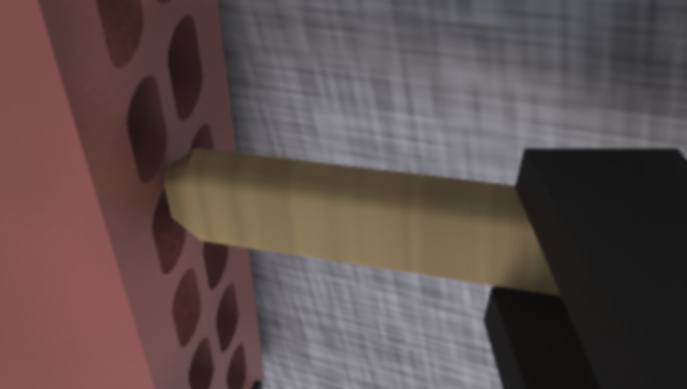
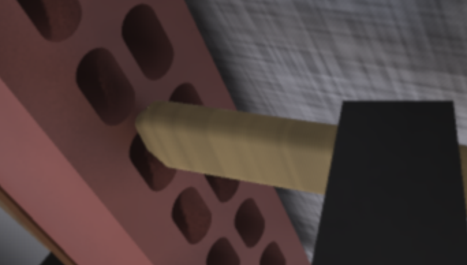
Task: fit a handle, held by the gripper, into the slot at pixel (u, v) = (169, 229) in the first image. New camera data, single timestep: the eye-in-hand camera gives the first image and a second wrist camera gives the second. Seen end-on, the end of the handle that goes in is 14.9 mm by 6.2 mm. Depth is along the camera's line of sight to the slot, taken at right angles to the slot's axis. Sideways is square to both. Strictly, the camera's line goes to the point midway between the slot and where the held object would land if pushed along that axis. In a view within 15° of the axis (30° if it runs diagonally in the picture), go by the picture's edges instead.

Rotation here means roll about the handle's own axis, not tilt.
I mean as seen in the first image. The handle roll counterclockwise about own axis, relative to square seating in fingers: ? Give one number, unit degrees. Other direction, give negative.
7

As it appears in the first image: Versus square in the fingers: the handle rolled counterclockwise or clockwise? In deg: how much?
7 deg counterclockwise
